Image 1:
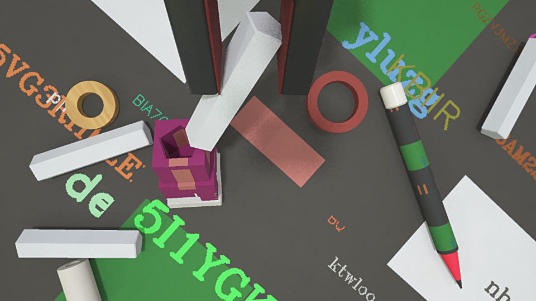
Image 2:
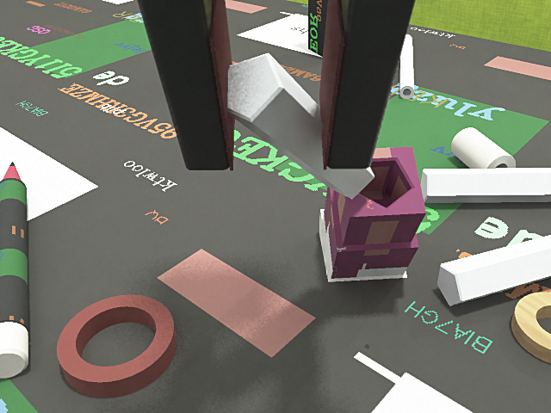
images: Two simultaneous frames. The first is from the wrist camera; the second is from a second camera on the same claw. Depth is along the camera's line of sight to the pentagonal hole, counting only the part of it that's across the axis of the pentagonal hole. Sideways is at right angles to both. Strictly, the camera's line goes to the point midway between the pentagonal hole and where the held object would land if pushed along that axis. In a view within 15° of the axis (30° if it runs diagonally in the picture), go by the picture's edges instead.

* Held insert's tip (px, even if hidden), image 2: (350, 175)
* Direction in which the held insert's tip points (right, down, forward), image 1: [-0.47, 0.55, 0.69]
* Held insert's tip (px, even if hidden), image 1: (200, 138)
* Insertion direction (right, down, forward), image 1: [-0.05, 0.43, 0.90]
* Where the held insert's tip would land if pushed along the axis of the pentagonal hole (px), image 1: (201, 141)

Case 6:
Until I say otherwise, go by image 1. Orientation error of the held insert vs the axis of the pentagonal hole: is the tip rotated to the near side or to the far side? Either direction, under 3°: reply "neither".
neither

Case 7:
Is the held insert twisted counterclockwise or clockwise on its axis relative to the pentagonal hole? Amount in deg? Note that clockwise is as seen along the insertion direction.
Clockwise, 3°

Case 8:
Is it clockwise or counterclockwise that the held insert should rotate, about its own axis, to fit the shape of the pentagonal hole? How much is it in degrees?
Counterclockwise, 3°
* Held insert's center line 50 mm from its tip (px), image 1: (252, 50)
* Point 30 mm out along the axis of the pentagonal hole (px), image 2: (402, 118)
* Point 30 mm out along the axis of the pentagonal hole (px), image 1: (163, 104)
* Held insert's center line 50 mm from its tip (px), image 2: (272, 107)
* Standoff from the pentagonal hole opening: 3.4 mm
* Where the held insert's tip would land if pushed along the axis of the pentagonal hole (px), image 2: (349, 181)
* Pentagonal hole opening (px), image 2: (382, 180)

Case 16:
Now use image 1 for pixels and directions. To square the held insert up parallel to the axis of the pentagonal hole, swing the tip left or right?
Right

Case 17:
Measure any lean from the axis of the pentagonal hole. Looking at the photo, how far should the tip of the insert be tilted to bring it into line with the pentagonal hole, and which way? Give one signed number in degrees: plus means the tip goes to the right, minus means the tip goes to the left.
28°
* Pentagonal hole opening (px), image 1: (179, 141)
